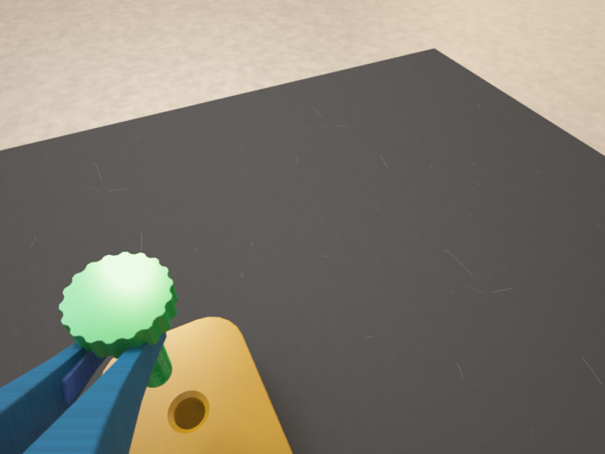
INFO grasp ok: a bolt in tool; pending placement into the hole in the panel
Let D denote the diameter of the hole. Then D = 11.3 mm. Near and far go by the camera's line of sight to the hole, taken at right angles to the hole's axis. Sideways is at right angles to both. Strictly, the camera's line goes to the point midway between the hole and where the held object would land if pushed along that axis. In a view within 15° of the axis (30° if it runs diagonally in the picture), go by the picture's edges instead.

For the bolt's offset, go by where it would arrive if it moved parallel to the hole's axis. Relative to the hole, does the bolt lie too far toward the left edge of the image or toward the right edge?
It lies too far toward the left edge.

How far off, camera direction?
3 mm too far from the camera.

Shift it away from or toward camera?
Toward

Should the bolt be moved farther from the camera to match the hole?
No

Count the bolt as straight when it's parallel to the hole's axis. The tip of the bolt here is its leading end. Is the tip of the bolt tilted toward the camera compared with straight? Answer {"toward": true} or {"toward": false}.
{"toward": false}

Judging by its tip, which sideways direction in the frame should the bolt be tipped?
Right

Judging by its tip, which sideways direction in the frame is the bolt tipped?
Left
